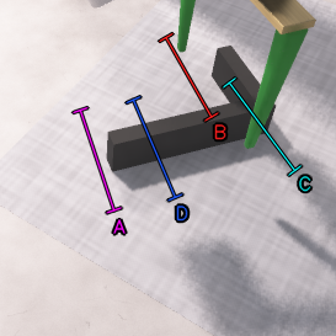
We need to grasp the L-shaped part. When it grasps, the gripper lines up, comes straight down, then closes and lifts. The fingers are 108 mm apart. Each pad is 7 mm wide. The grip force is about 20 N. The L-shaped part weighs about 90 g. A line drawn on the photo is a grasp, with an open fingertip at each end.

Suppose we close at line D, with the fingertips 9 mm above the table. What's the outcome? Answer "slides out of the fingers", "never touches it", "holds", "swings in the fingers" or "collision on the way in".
holds
